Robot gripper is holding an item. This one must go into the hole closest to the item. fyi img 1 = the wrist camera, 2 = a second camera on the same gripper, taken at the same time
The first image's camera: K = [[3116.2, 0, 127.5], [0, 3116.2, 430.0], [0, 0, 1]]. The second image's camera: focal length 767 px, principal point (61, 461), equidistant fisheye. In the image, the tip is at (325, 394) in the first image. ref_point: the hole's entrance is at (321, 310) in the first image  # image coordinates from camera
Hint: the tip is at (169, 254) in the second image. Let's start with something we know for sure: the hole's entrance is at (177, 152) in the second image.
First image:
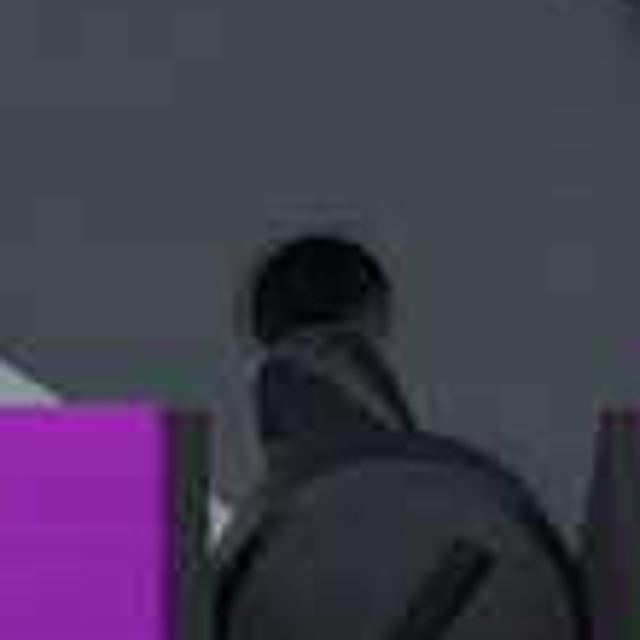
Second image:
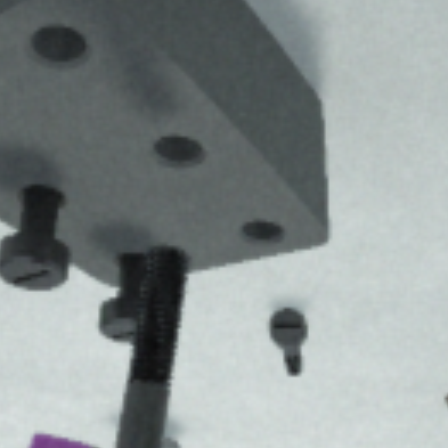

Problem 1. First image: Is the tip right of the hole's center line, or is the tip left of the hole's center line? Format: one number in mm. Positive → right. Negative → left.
0.0

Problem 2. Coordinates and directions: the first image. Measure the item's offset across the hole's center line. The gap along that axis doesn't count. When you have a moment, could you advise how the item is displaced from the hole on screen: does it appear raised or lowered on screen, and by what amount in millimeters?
Raised, 0.8 mm

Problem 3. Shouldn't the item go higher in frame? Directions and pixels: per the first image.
No

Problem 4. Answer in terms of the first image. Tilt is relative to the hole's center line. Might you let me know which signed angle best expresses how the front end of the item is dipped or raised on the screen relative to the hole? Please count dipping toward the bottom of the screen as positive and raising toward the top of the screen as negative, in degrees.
+3.7°

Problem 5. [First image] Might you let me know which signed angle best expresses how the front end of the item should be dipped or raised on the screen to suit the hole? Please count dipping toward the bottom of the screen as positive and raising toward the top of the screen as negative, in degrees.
-3.7°

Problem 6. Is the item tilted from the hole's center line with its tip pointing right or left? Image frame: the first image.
left

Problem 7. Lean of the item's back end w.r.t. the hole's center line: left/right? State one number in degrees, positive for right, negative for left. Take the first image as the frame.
3.1
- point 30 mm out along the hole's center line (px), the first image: (325, 453)
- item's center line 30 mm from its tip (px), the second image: (143, 417)
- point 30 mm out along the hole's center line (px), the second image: (168, 295)
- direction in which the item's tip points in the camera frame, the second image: [0.18, -0.97, 0.15]
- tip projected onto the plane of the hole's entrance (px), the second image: (175, 154)
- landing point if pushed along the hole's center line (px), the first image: (322, 297)

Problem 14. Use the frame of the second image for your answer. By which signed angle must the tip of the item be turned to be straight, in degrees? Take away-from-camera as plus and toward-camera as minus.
+2.3°

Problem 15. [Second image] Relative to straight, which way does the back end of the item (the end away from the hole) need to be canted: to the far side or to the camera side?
Camera side
